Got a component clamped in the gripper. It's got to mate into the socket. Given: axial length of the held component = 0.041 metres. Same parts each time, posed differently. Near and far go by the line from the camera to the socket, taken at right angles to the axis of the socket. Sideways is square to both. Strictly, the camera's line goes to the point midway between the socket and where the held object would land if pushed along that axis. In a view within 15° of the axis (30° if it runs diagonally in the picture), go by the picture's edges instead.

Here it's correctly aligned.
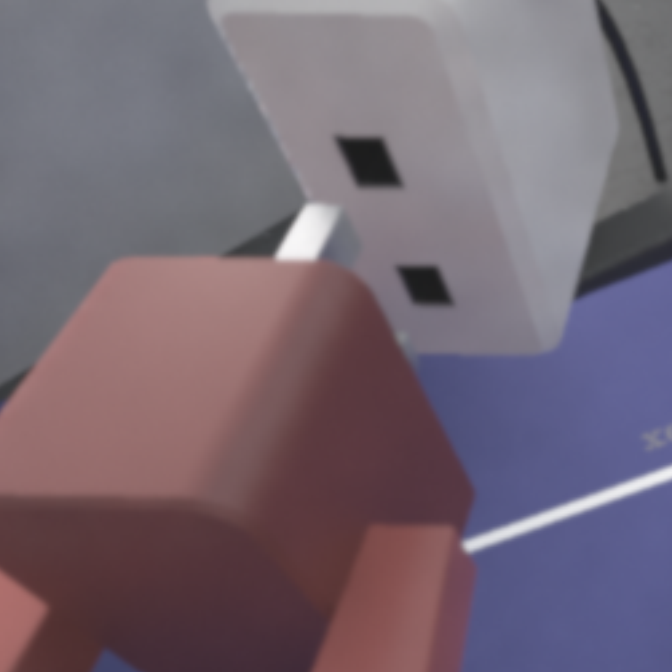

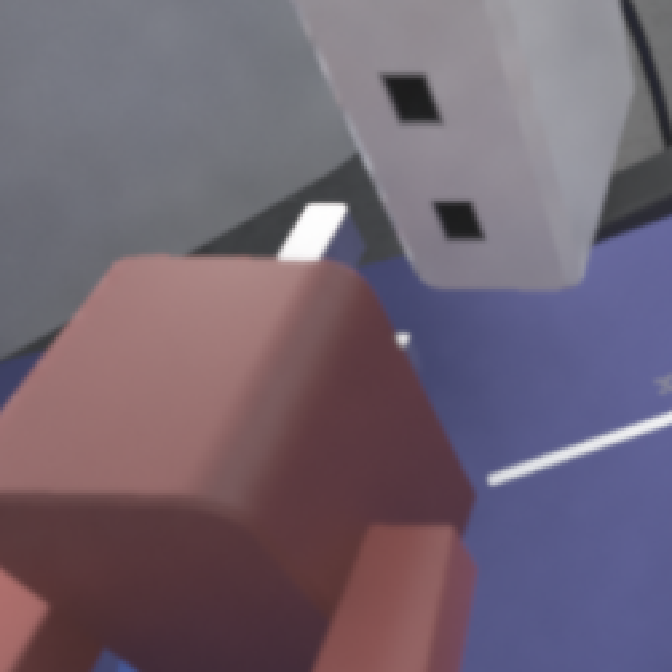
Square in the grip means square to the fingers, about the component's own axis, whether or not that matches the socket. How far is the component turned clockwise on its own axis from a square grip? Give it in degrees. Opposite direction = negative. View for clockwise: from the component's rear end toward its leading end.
0
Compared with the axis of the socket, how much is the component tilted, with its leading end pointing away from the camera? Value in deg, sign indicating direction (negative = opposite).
0
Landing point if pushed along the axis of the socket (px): (433, 162)

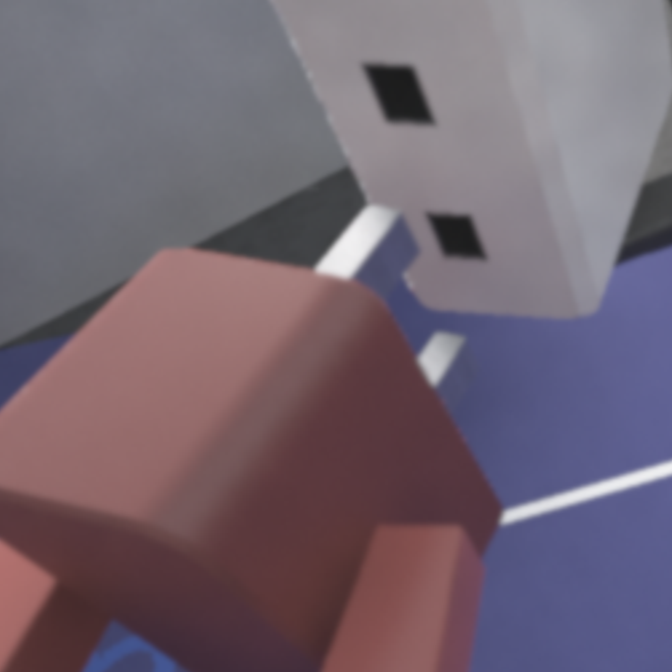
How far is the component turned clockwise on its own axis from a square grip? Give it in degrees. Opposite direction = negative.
-2
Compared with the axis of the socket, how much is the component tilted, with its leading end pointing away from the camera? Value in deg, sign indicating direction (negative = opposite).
-5
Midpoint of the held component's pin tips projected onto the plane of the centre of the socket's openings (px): (459, 237)

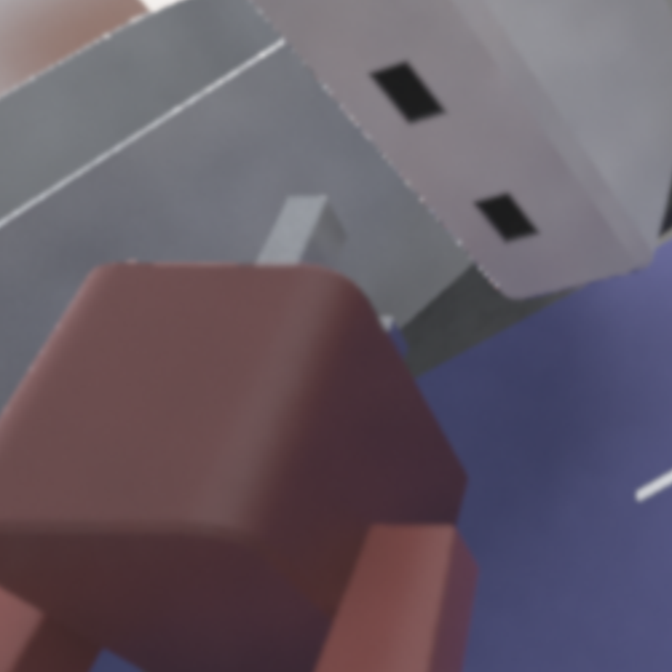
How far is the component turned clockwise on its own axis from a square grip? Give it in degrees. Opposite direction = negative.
2
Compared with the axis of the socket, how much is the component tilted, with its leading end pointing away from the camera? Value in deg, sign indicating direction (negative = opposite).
-4
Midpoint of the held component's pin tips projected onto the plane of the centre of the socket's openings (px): (414, 169)

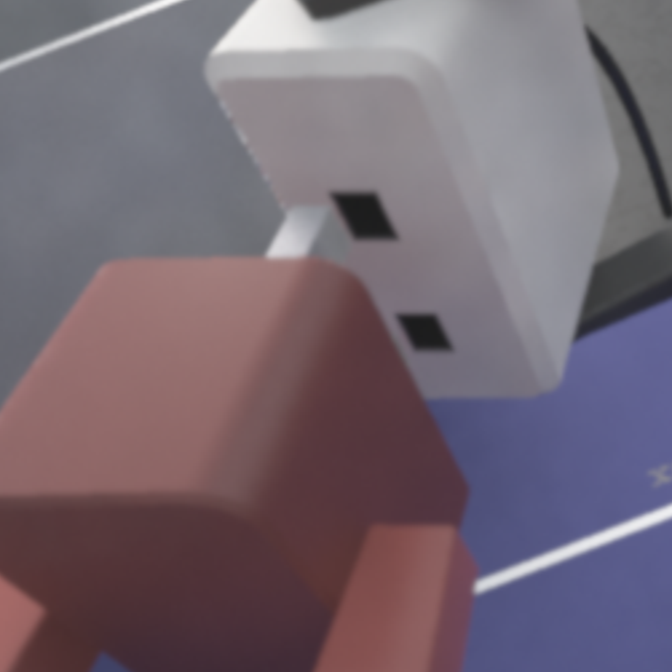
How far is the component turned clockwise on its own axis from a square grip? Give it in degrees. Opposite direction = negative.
0
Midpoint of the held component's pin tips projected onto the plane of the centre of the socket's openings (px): (382, 242)

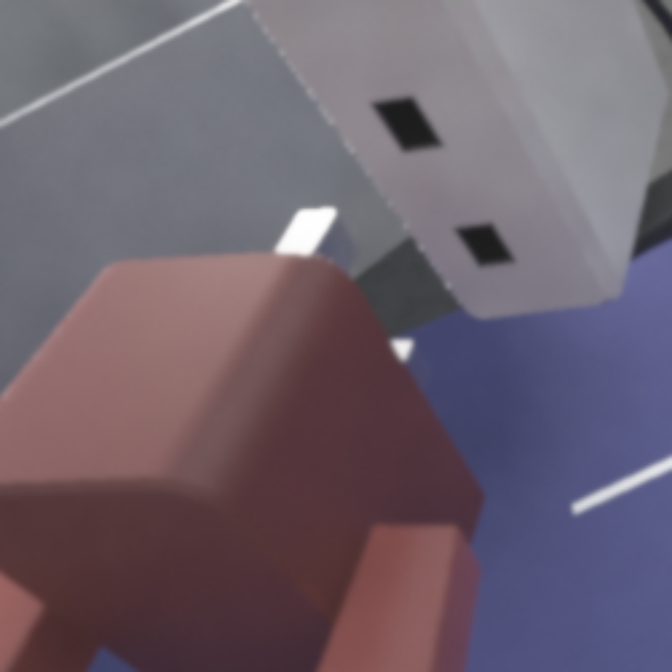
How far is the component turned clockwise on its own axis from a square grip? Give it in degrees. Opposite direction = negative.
-5
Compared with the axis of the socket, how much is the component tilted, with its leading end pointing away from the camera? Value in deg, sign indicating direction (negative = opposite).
2
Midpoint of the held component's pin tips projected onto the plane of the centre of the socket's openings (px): (423, 191)

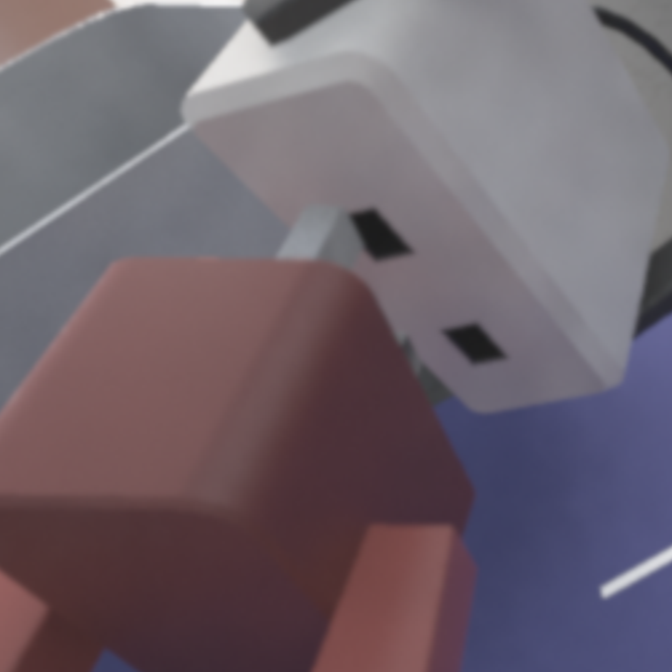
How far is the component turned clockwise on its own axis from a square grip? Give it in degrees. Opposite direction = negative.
0
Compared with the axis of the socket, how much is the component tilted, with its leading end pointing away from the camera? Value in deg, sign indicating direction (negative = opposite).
0
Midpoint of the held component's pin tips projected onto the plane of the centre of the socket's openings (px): (386, 256)

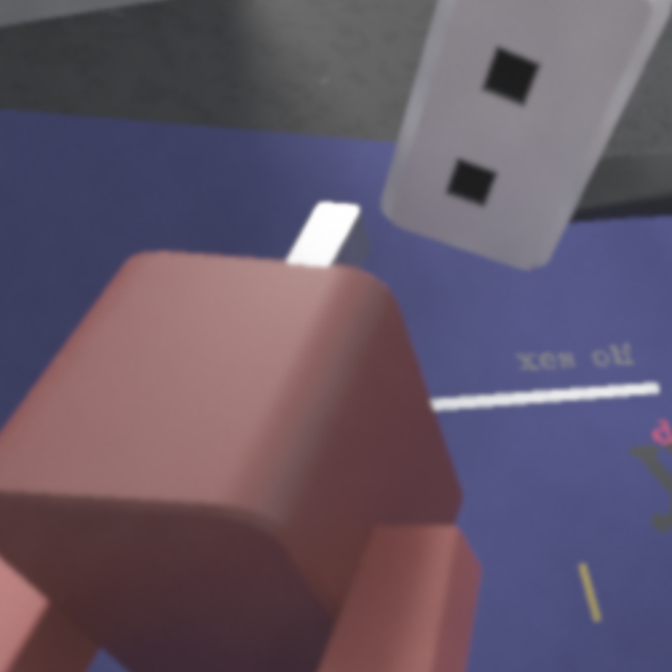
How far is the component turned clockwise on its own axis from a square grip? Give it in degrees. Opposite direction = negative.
6
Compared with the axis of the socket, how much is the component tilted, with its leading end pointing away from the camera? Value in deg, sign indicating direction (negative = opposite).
0
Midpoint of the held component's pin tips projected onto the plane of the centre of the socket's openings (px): (445, 133)
